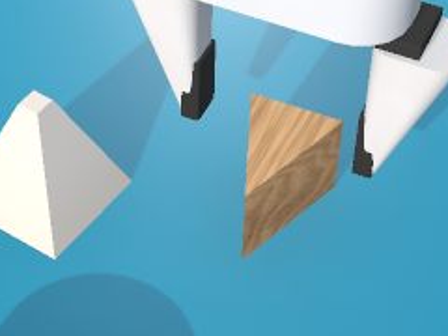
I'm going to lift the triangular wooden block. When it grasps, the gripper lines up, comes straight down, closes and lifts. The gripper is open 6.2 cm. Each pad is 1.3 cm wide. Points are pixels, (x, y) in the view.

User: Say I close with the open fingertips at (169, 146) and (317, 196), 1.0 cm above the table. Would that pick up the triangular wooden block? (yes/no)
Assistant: yes
